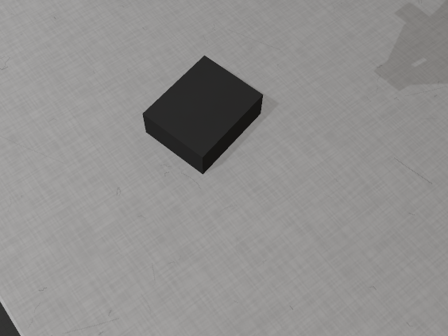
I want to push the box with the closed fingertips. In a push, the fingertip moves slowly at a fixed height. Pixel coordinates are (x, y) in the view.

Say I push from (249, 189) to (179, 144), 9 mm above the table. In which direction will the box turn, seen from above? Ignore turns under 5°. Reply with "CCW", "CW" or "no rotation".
CW

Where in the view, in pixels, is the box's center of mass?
(203, 113)

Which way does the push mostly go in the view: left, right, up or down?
left
